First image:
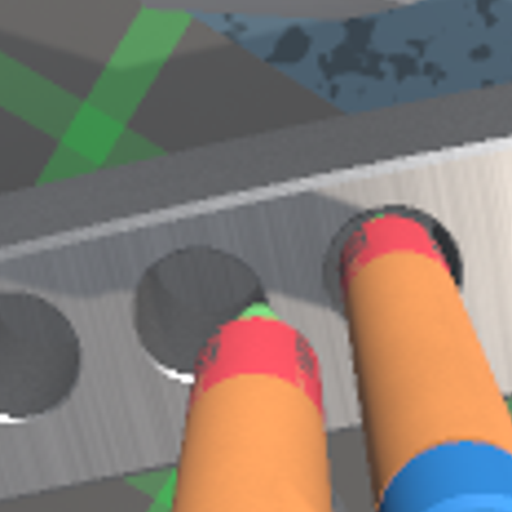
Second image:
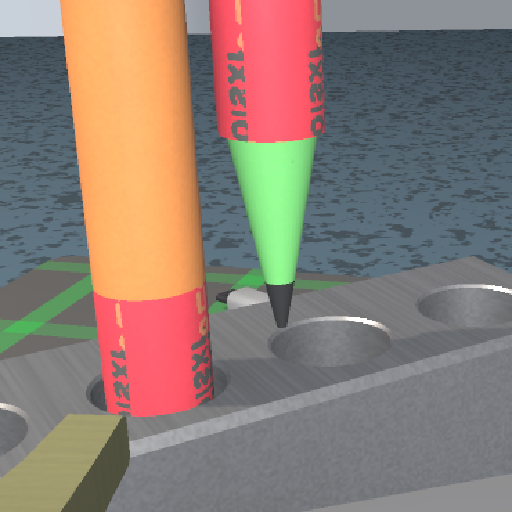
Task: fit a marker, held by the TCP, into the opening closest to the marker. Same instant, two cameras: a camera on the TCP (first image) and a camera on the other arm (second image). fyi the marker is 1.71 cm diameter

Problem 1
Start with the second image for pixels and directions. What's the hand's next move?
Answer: Move the marker 8.5 mm right and 5.8 mm farther from the camera. Then slide it straight in.
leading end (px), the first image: [259, 303]
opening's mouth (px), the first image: [200, 315]
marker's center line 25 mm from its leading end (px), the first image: [257, 355]
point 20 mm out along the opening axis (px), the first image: [193, 356]
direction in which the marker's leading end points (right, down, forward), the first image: [-0.01, -0.42, 0.91]
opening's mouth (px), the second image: [331, 339]
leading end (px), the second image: [281, 326]
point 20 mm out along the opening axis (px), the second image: [327, 234]
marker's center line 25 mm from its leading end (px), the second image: [274, 185]
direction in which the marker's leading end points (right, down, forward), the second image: [-0.02, 0.94, 0.33]
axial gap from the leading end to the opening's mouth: 5.7 mm
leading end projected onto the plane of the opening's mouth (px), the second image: [283, 355]
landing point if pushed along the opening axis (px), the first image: [259, 293]
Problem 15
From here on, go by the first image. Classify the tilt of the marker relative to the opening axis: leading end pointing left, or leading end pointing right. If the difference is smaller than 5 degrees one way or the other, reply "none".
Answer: none
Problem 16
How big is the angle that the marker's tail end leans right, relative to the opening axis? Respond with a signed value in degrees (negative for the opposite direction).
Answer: 0
